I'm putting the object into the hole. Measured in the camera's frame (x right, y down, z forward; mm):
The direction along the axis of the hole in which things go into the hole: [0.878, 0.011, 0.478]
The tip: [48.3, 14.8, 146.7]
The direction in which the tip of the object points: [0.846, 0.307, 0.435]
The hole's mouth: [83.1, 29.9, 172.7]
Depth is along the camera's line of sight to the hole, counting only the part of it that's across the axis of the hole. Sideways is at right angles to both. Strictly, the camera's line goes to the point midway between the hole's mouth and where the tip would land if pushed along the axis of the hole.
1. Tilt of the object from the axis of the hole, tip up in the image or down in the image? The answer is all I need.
down
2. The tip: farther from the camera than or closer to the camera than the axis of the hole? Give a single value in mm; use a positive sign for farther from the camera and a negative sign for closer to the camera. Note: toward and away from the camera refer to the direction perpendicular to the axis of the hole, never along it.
-8.9
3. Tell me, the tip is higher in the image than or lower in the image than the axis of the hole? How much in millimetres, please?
higher, 13.3 mm
